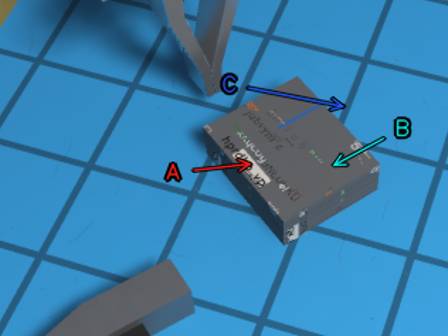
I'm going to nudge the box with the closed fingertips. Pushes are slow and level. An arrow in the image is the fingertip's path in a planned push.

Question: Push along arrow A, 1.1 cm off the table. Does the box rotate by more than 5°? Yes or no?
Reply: No
